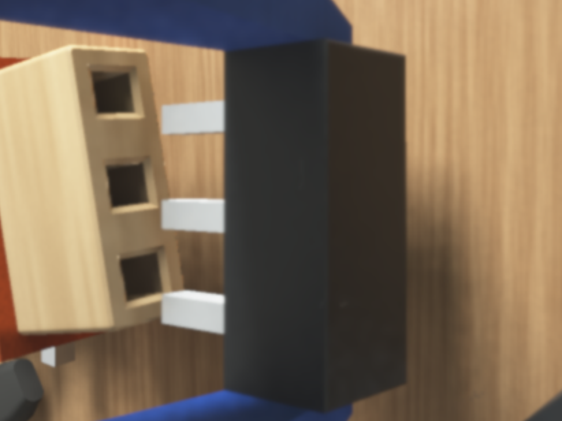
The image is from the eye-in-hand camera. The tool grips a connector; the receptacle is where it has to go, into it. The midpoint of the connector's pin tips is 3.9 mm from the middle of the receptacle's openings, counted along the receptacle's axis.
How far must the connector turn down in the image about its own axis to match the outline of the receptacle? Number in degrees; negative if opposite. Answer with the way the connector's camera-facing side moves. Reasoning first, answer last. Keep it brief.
Across its leading end, its midline runs from (174, 106) to (174, 320)
Matched to the receptacle, that would run from (166, 106) to (182, 318)
So it's rolled about 5° up in the image
Final answer: 5

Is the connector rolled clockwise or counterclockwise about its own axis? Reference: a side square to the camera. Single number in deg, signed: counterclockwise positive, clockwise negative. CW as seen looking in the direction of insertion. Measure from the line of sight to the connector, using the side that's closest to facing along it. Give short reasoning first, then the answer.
Across its leading end, its midline runs from (174, 106) to (174, 320)
Square to the camera, that would run from (181, 107) to (166, 321)
So it's rolled about 5° counterclockwise
Final answer: 5

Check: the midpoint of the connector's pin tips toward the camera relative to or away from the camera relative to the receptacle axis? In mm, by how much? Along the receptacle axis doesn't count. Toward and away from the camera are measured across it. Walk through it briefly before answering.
Leading end at (174, 213), receptacle at (131, 184)
Gap along the axis ≈ 3.9 mm
Pushed straight in, it lands at (154, 216)
Its miss has a component of 16.7 px away from the camera
Scale that way ≈ 6.71 px/mm
Offset = 16.7 / 6.71 = 2.5 mm
Final answer: 2.5 mm away

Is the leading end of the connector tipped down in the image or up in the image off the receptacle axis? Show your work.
Leading end at (174, 213)
30 mm back along its center line: (347, 221)
If it were straight, that would be at (354, 185)
The difference has a component of 33.1 px down in the image
At about 9.21 px/mm, that's 33.1 / 9.21 = 3.6 mm
Its back end leans asin(3.6 / 30) = 7° that way, so its leading end points up in the image
Final answer: up

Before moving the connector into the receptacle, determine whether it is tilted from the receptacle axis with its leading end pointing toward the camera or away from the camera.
away

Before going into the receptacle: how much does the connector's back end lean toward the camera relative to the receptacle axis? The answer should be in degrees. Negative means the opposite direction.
4
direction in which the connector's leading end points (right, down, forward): [-0.83, 0.00, 0.55]
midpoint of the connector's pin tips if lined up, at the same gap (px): (151, 180)
